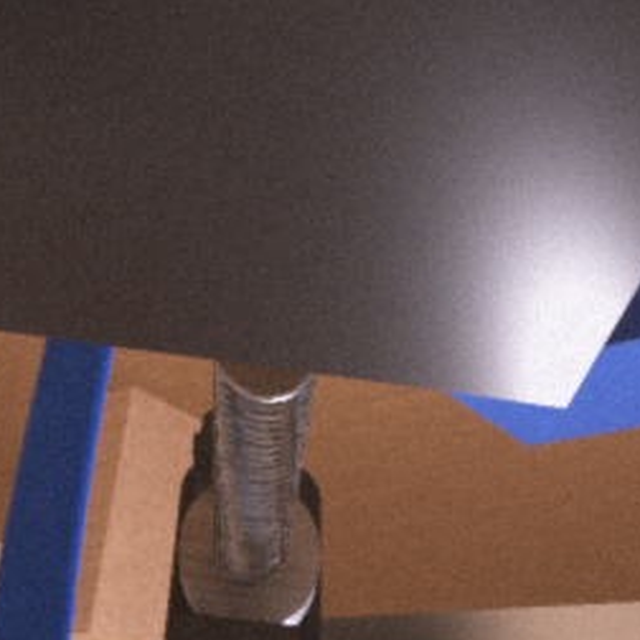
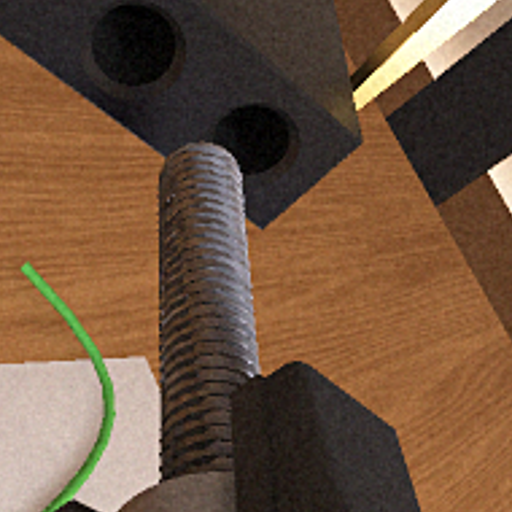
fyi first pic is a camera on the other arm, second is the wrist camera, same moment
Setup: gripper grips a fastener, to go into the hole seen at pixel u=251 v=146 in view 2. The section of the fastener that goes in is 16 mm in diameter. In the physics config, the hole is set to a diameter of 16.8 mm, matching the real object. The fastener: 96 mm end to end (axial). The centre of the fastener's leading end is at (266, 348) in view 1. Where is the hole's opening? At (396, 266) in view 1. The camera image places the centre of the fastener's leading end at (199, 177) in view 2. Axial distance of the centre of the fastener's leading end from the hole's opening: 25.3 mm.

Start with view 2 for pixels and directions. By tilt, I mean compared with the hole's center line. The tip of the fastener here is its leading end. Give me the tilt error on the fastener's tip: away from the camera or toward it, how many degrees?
Away from the camera, 2°
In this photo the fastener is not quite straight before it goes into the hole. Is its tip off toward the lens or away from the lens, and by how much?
Away from the lens, 2°
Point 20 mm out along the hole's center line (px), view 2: (257, 206)
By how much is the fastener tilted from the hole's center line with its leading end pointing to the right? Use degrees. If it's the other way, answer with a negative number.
0
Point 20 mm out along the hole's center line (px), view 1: (379, 343)
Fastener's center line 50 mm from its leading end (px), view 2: (208, 362)
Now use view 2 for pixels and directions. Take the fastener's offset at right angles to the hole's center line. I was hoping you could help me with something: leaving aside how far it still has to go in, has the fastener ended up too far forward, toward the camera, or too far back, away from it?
forward
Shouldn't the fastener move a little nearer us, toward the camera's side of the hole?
No
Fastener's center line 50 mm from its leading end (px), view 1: (254, 483)
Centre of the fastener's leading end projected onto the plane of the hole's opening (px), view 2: (196, 101)
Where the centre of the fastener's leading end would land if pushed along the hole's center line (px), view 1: (269, 253)
